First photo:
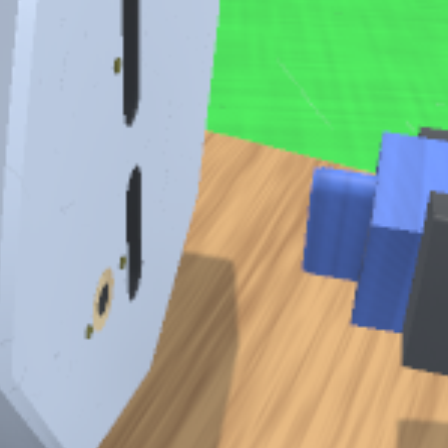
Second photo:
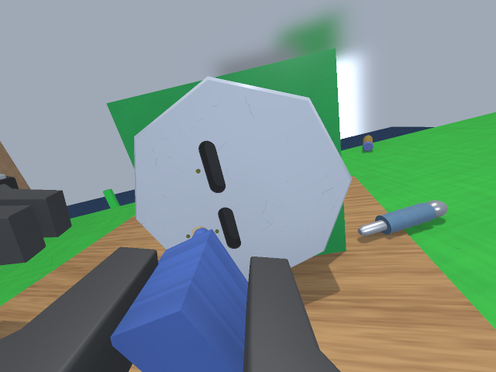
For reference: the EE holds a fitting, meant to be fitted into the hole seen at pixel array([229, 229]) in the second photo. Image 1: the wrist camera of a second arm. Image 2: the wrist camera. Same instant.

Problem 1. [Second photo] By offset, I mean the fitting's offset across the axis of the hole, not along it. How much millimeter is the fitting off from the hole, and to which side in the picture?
4 mm to the left
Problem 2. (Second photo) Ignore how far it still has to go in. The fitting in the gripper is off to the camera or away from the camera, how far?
To the camera, 7 mm.
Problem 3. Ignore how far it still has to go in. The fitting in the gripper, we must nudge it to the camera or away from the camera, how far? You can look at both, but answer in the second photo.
Away from the camera, 7 mm.
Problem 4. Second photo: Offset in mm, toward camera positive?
7 mm
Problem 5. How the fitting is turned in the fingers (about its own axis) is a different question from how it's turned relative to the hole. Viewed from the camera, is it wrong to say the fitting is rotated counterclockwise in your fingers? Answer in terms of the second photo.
No
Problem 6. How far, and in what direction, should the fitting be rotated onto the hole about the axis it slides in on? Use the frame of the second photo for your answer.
16 degrees clockwise
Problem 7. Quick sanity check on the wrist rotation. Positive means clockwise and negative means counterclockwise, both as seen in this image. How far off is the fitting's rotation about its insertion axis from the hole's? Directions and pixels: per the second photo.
-16°
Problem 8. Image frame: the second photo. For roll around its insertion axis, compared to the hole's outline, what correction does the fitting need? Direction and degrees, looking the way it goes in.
Clockwise 16°
